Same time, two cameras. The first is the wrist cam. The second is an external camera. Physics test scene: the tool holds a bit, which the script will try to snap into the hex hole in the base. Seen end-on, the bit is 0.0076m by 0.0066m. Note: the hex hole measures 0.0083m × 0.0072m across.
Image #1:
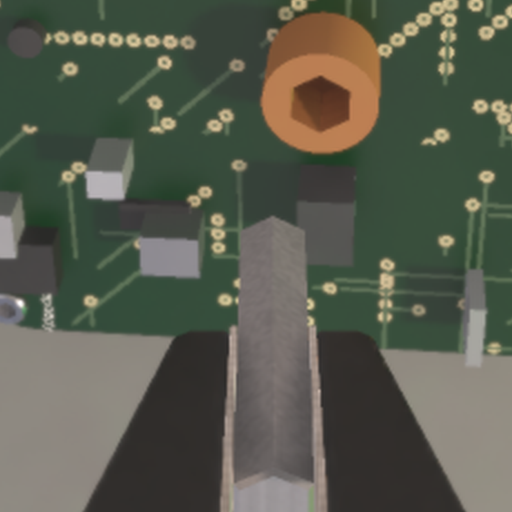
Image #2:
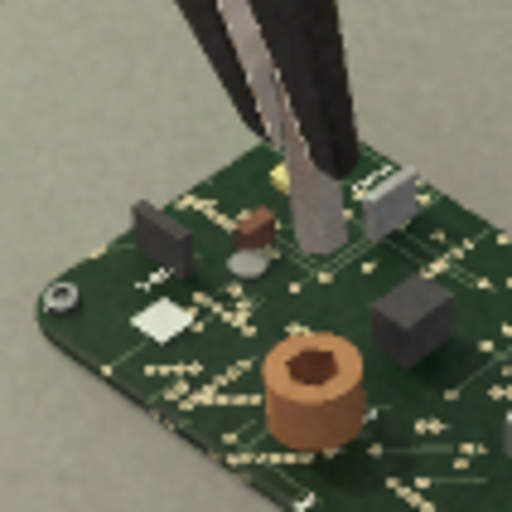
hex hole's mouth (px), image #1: (319, 104)
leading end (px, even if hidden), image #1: (272, 242)
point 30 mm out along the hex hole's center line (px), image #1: (305, 266)
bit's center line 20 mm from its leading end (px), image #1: (273, 384)
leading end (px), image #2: (321, 240)
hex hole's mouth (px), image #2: (313, 367)
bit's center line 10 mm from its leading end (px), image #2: (313, 183)
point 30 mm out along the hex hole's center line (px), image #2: (303, 210)
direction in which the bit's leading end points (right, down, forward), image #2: [0.02, 0.75, 0.66]
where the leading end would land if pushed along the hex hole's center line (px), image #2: (329, 380)
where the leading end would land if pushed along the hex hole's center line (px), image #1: (290, 101)

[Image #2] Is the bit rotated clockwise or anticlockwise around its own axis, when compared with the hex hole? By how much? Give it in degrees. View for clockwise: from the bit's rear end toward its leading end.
0°

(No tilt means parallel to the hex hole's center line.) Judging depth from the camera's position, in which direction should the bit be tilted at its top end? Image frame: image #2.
Toward the camera's position

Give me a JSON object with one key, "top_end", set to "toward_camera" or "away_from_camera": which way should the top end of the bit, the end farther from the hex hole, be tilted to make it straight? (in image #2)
{"top_end": "toward_camera"}

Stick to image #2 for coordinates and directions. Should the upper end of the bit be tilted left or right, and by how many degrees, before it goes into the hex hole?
Right, 3 degrees

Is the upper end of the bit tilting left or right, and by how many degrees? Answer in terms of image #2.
Left, 3 degrees

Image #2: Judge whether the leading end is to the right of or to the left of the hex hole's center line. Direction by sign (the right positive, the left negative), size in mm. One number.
2.2

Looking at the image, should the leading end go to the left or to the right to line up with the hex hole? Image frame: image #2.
left

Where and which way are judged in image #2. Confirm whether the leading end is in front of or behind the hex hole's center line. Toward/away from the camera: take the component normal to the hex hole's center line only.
in front

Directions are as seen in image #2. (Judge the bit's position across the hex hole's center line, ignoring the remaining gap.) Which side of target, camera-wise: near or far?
Near.

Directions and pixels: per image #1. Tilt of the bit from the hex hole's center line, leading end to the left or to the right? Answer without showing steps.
left

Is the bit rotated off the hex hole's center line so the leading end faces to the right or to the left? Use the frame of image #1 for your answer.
left

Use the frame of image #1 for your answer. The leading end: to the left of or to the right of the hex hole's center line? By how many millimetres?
3.6 mm left

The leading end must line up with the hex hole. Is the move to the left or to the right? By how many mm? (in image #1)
3.6 mm right
